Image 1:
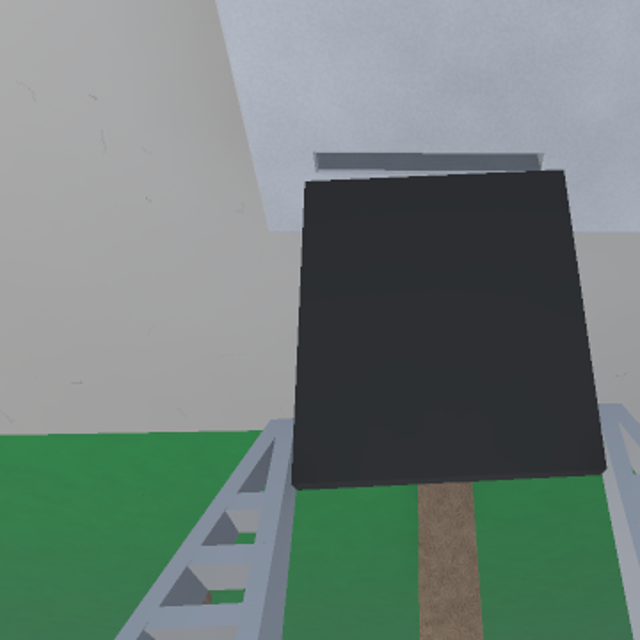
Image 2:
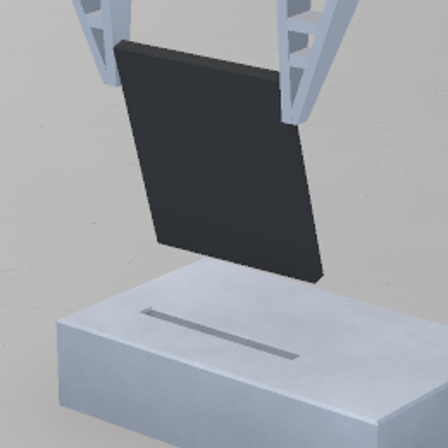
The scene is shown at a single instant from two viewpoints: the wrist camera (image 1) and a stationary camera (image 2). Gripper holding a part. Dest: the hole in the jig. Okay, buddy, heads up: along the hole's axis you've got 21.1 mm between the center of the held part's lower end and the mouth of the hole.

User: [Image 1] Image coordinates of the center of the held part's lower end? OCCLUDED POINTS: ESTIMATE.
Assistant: (434, 181)

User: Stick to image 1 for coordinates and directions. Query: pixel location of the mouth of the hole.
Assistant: (431, 163)

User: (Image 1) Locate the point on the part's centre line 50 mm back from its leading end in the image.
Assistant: (445, 385)

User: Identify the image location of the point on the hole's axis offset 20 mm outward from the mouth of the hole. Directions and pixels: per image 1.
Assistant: (432, 210)

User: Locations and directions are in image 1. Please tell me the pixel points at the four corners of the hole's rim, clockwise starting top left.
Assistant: (315, 154), (544, 155), (541, 172), (318, 171)

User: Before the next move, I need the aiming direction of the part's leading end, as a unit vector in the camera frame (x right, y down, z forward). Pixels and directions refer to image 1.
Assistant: [-0.05, -0.92, 0.38]

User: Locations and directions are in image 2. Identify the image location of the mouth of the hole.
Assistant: (219, 332)

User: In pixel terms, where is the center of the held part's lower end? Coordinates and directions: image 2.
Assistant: (239, 259)

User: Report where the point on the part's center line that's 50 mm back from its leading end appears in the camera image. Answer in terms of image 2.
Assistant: (210, 117)

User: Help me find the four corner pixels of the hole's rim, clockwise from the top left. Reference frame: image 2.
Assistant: (141, 312), (151, 307), (301, 353), (291, 359)

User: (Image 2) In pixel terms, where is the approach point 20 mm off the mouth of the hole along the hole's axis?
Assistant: (219, 270)

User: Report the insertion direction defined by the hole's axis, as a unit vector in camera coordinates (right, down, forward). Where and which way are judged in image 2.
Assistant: [-0.01, 0.90, 0.43]

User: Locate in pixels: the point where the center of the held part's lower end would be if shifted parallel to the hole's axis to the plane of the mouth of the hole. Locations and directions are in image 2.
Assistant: (238, 324)

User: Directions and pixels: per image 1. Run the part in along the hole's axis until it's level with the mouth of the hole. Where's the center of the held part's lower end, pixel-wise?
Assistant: (432, 131)

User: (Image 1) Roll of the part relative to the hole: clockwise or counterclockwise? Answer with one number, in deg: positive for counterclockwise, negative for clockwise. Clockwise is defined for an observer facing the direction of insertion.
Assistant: 3

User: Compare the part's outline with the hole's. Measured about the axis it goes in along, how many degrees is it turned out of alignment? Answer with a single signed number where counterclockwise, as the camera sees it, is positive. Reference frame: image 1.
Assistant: +3 degrees

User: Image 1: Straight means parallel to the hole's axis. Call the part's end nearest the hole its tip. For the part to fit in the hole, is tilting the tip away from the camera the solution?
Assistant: Yes

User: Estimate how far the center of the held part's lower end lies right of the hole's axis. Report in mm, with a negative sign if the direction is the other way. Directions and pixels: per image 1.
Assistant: 0.8

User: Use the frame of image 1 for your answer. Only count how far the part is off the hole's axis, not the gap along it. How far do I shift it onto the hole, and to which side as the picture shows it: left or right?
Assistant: 0.8 mm to the left

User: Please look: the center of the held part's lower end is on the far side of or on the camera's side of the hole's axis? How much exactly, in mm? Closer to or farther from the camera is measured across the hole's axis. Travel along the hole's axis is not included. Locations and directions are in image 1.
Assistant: Camera's side, 8.8 mm

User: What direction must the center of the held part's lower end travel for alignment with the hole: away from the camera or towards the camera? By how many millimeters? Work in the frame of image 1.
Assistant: Away, 8.8 mm
